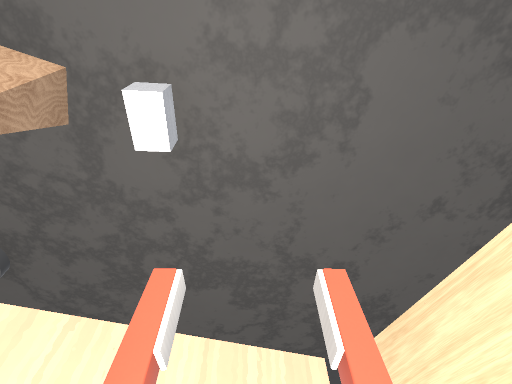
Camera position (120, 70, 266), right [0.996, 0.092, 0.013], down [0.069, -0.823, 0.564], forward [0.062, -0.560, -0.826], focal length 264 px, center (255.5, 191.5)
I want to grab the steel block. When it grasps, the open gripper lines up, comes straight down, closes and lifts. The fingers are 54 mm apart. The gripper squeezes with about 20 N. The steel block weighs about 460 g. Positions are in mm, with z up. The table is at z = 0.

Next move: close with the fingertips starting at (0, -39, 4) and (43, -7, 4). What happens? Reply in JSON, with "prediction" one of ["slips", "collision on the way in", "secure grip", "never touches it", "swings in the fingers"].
{"prediction": "collision on the way in"}

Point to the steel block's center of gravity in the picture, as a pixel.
(152, 117)
